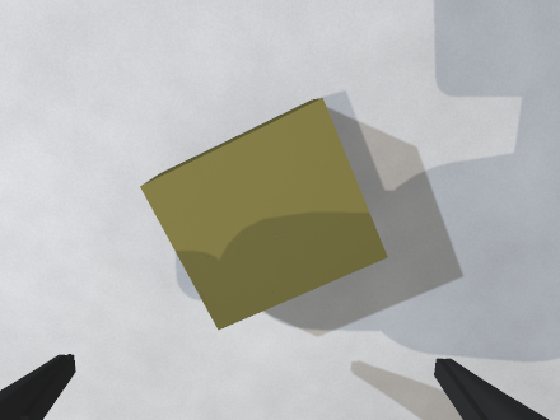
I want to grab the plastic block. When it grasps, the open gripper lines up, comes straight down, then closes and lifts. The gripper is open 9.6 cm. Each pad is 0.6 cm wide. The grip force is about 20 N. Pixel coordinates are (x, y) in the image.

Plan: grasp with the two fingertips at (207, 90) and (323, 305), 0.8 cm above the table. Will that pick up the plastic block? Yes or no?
Yes
